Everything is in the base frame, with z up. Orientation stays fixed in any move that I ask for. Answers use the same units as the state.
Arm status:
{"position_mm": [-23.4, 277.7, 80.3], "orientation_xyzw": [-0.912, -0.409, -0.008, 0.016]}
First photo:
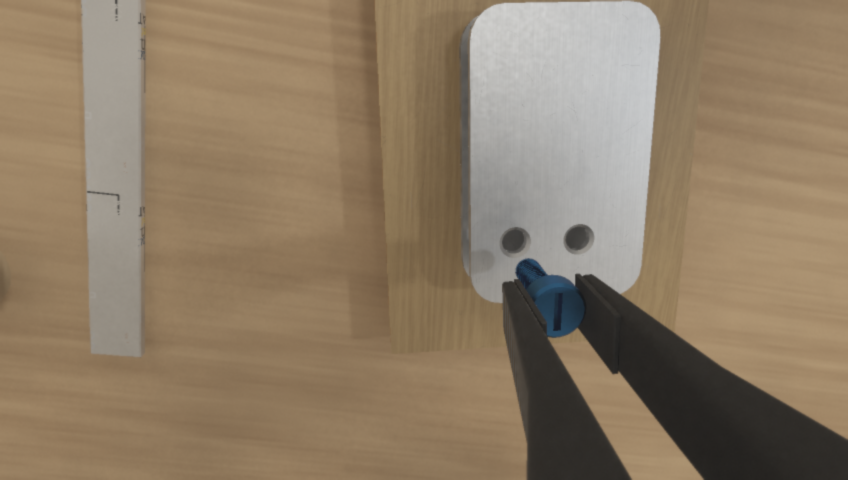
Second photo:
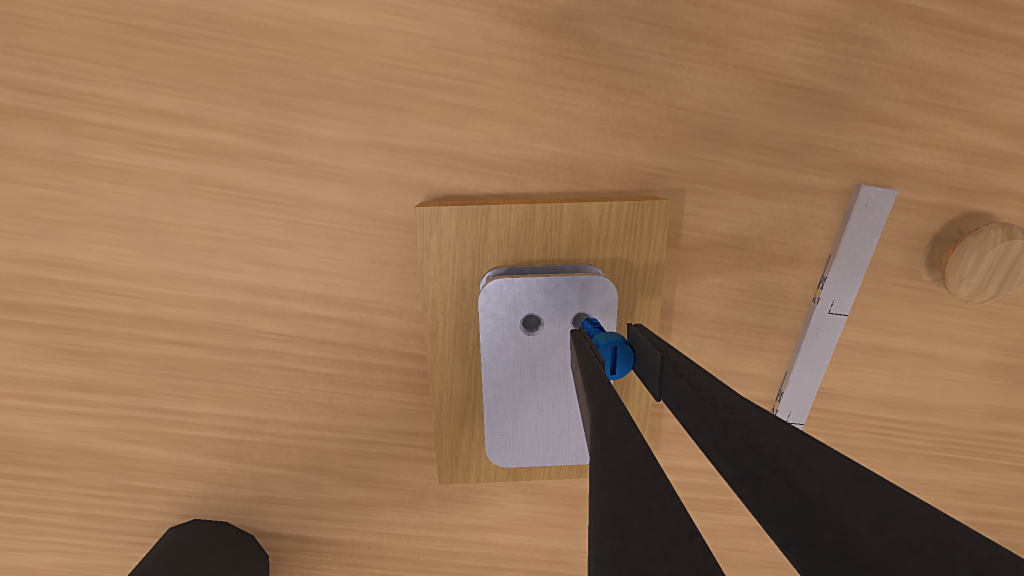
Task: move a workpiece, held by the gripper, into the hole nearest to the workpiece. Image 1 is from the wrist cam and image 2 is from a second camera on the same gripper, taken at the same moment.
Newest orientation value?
[-0.912, -0.409, -0.008, 0.016]
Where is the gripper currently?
[-23.4, 277.7, 80.3]
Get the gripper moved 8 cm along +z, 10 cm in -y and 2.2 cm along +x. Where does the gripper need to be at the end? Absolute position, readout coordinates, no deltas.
[-1.4, 177.7, 160.3]
